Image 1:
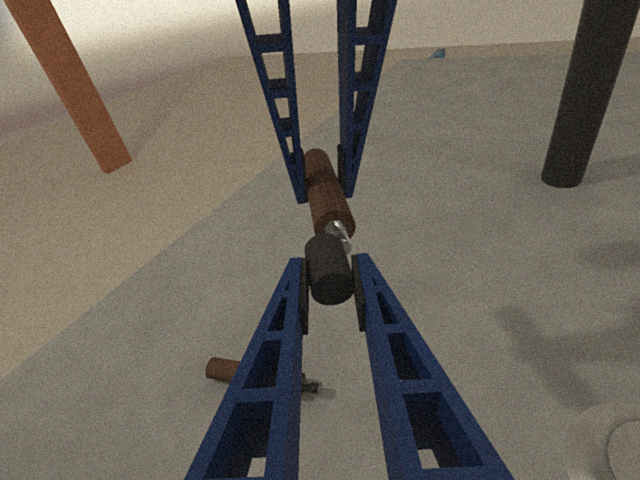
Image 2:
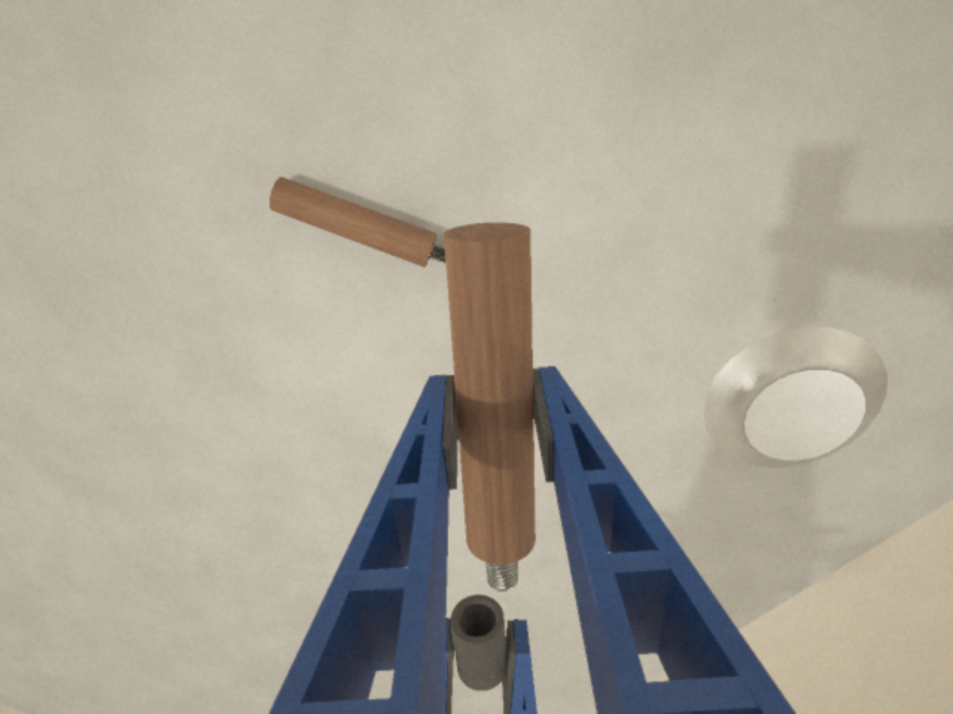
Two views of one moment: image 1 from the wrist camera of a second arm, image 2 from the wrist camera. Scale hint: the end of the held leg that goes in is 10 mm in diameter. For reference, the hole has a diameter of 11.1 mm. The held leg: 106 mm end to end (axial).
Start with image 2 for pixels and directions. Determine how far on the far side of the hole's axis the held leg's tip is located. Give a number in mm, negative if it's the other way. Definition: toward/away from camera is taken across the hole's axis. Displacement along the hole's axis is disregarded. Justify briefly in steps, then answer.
Image 2: tip at (502, 579), hole at (477, 617)
Image 1: tip at (340, 248), hole at (323, 249)
Let g be the gap along the axis, d the offset away from image 2's camera, and s the offset to the right in image 2
s ≈ 8.7 mm
In image 2 it looks 9.5 mm out along the axis: 0.58 g + 0.81 d - 0.03 s = 9.5
In image 1 it looks -1.5 mm out along the axis: 0.62 g - 0.77 d - 0.14 s = -1.5
Solving: g = 7.7 mm, d = 6.6 mm
Answer: 6.6

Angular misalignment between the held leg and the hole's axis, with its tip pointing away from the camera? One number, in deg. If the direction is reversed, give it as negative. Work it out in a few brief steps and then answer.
Tip at (502, 579)
50 mm back along its center line: (496, 444)
If it were straight, that would be at (494, 449)
The difference has a component of 5.4 px farther from the camera
At about 2.37 px/mm, that's 5.4 / 2.37 = 2.3 mm
Its back end leans asin(2.3 / 50) = 3° that way, so its tip points closer to the camera
Answer: -3

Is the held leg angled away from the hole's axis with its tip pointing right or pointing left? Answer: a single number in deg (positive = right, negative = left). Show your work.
Tip at (502, 579)
50 mm back along its center line: (496, 444)
If it were straight, that would be at (494, 449)
The difference has a component of 3.3 px right
At about 3.79 px/mm, that's 3.3 / 3.79 = 0.9 mm
Its back end leans asin(0.9 / 50) = 1° that way, so its tip points left
Answer: -1
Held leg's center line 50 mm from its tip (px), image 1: (326, 198)
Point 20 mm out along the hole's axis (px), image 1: (317, 223)
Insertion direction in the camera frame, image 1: [0.13, 0.58, -0.80]
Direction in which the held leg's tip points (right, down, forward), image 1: [0.12, 0.55, -0.83]
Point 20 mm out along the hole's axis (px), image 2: (472, 572)
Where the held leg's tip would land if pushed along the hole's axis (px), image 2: (503, 596)
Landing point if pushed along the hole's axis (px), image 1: (344, 259)

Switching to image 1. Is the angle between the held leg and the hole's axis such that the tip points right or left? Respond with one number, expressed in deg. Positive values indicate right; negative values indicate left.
0
